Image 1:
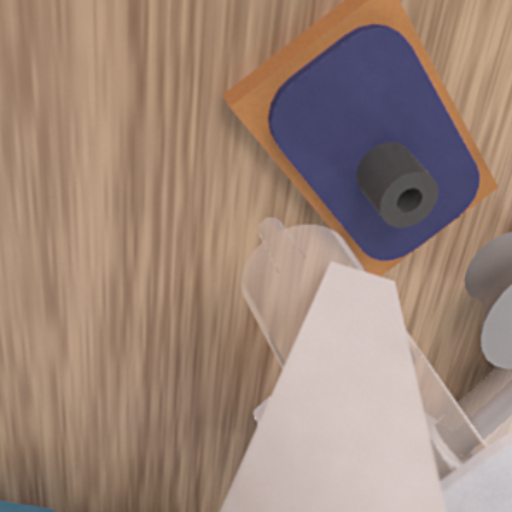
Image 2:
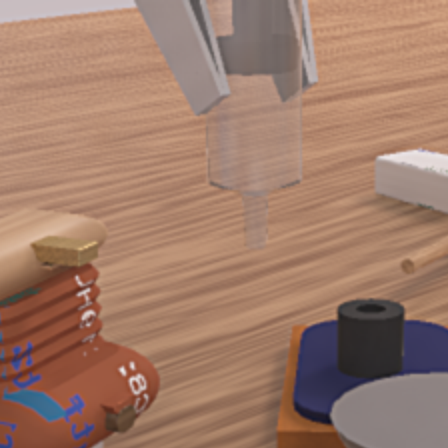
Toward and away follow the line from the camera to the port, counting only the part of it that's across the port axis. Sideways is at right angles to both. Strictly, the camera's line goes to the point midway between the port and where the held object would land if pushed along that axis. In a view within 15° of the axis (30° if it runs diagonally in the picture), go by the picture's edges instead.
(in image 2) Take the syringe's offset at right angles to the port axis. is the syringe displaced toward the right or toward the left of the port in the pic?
toward the left
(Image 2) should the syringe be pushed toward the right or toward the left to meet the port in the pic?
toward the right
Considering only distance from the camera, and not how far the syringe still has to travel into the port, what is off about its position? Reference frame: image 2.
It is too far from the camera
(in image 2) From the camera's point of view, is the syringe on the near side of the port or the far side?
The far side.
